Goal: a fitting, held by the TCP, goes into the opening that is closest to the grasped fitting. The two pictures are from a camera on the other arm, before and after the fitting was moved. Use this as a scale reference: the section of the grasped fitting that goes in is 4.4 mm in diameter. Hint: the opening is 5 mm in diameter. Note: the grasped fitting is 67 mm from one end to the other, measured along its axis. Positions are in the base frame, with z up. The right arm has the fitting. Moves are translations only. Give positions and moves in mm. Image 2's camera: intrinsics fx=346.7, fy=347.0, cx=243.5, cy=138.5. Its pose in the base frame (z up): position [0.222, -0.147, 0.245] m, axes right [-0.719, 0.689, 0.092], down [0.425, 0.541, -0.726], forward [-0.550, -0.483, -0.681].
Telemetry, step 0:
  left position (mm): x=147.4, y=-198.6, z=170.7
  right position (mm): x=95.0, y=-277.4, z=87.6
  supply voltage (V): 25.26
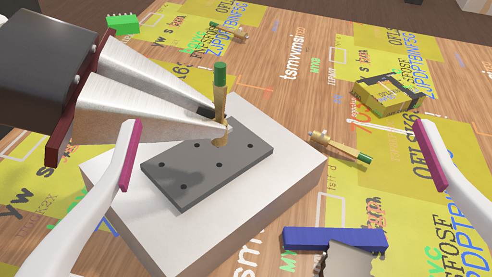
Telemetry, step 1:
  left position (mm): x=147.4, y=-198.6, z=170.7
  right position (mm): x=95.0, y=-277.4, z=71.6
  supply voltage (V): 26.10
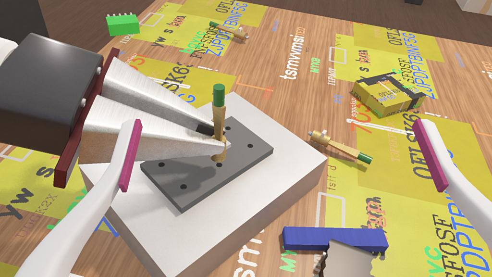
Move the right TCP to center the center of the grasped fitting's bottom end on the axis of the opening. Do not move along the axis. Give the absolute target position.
x=91.8, y=-279.4, z=71.6

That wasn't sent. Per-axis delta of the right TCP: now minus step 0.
x=0.0, y=0.0, z=-16.0

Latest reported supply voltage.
26.10 V

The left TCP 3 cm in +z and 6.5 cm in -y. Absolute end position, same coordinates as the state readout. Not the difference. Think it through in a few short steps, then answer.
Now at x=147.4, y=-198.6, z=170.7
Move by x=0.0, y=-65.0, z=30.0
x: 147.4 + 0.0 = 147.4
y: -198.6 - 65.0 = -263.6
z: 170.7 + 30.0 = 200.7
Answer: x=147.4, y=-263.6, z=200.7
